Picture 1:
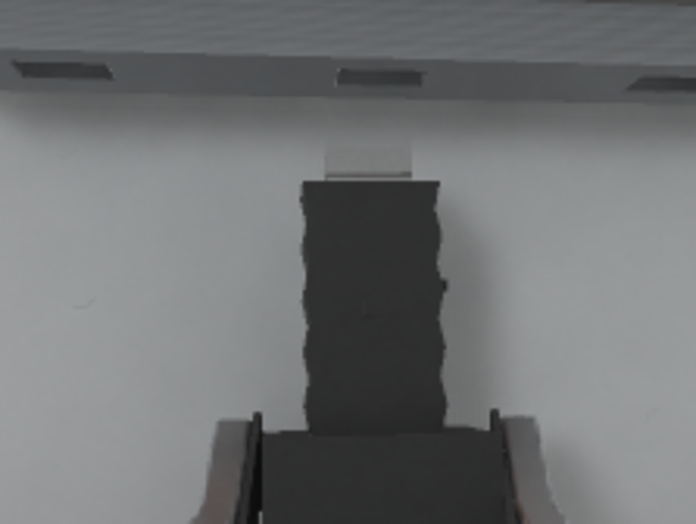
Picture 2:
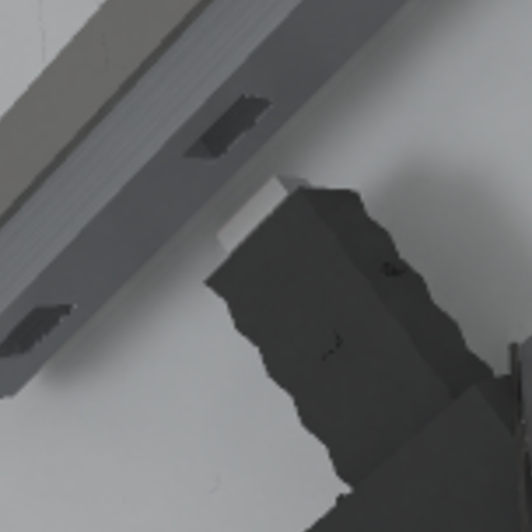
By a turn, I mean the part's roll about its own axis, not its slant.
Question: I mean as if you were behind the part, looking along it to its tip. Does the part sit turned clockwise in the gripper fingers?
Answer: Yes
